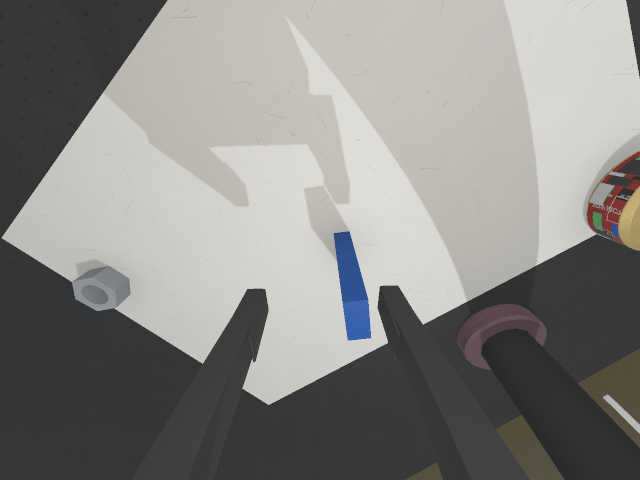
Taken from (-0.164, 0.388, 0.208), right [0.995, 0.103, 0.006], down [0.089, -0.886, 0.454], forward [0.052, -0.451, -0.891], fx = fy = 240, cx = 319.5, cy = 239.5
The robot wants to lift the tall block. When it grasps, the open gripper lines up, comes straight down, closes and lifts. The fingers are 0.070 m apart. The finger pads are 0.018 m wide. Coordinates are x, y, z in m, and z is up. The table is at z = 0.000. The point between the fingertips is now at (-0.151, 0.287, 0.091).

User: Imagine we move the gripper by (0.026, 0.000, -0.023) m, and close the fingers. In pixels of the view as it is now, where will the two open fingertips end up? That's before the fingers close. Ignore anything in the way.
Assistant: (309, 280) and (406, 278)

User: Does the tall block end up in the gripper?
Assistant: Yes.

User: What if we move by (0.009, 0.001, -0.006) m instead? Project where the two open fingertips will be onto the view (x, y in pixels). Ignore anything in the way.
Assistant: (283, 293) and (390, 290)

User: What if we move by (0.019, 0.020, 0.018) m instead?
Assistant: (296, 295) and (430, 292)
